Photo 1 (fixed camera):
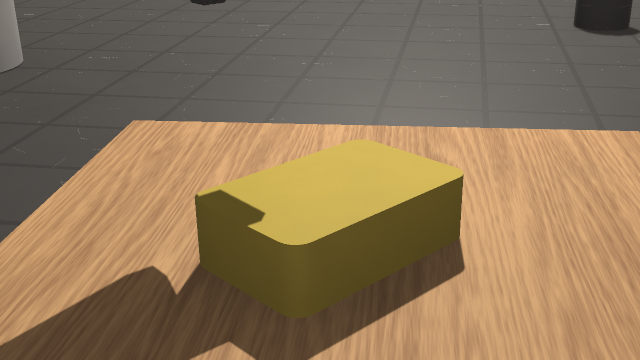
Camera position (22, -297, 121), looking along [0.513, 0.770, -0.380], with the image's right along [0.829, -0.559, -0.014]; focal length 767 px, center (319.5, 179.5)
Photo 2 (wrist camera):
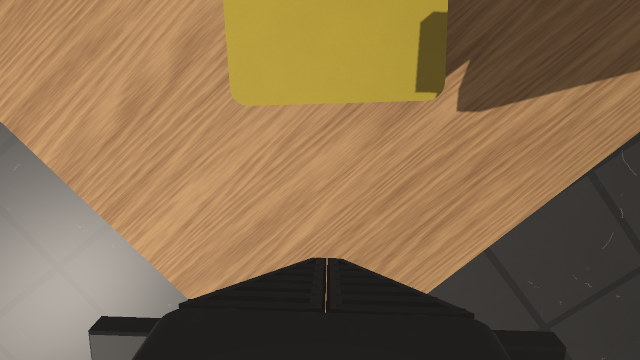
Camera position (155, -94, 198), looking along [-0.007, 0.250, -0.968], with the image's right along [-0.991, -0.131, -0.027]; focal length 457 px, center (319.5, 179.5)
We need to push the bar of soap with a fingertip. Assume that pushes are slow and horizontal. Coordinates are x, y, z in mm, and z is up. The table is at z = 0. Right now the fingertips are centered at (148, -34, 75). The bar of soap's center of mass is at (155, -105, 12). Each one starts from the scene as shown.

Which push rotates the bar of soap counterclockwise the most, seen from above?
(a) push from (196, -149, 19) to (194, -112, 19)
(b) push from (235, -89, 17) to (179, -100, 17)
(a)

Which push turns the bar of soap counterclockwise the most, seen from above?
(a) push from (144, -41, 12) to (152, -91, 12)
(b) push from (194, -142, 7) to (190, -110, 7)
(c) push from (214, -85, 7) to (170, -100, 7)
(b)

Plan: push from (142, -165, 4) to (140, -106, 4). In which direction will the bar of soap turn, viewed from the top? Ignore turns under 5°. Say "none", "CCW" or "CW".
CW
